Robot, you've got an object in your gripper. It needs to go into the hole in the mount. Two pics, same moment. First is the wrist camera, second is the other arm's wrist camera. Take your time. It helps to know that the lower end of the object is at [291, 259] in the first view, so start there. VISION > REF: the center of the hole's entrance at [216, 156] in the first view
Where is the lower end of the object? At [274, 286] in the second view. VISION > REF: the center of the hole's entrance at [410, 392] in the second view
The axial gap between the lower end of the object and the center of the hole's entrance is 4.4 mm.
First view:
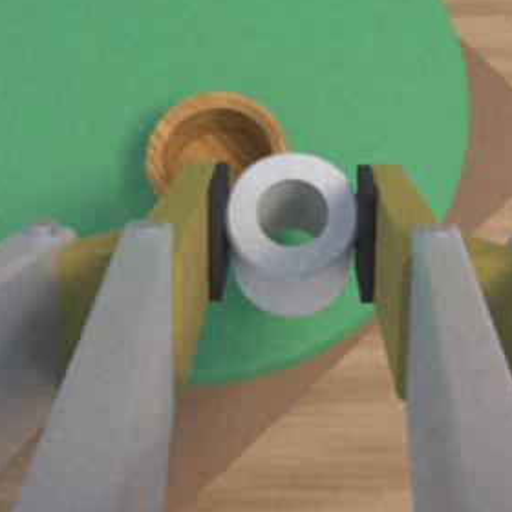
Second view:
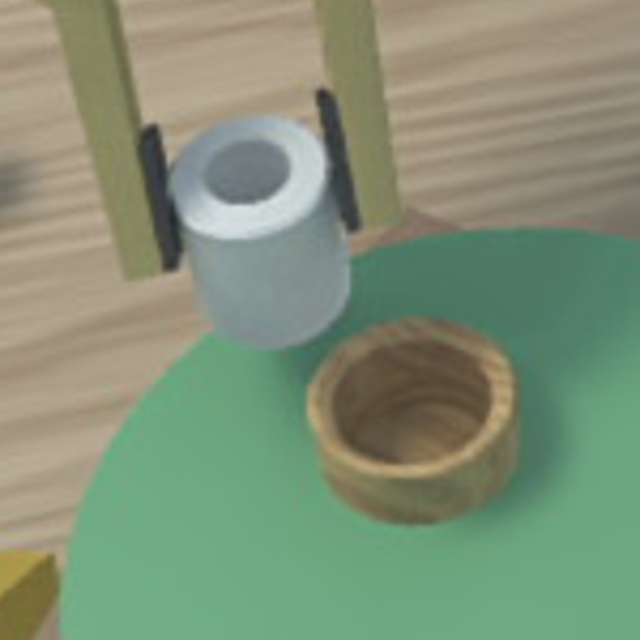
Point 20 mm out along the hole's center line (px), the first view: [208, 125]
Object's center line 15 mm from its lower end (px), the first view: [292, 236]
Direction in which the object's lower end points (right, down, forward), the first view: [-0.01, 0.41, 0.91]
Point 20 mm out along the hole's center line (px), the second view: [397, 307]
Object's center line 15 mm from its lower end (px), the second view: [260, 228]
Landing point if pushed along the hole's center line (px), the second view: [278, 304]
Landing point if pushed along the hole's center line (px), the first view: [291, 263]
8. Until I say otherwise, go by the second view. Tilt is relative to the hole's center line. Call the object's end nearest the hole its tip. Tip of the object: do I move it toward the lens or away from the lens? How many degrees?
Toward the lens, 6°
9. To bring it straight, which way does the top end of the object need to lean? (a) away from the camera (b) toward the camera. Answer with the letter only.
a
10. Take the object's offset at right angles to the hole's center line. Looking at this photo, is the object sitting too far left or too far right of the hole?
It's sitting too far left.
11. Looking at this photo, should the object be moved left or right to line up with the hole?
It should be moved right.
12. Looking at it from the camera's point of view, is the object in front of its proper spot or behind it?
behind
